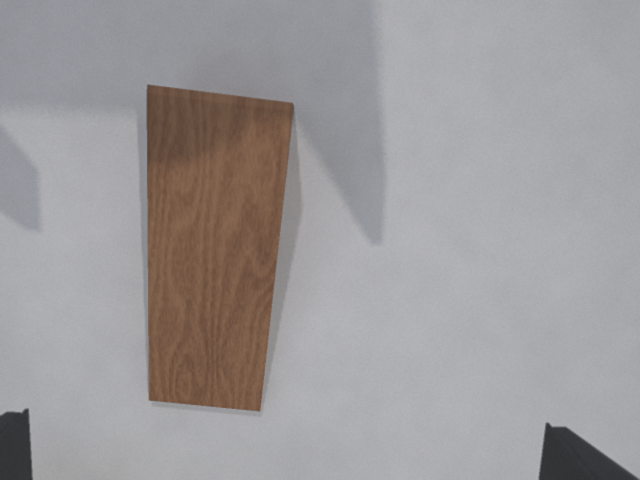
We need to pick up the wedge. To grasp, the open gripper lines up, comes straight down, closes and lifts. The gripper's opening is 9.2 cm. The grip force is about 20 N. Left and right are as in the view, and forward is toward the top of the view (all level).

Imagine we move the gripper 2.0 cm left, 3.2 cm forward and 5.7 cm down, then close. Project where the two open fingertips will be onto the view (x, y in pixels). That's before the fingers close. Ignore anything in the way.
[43, 225] and [392, 238]

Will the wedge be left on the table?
No.
